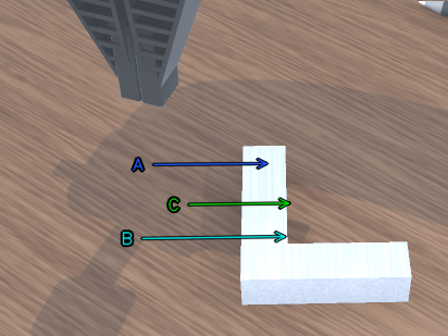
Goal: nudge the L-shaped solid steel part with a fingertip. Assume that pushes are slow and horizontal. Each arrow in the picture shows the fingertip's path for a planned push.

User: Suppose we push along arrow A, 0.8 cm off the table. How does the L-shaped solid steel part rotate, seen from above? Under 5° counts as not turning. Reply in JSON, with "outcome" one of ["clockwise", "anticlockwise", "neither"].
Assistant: {"outcome": "clockwise"}
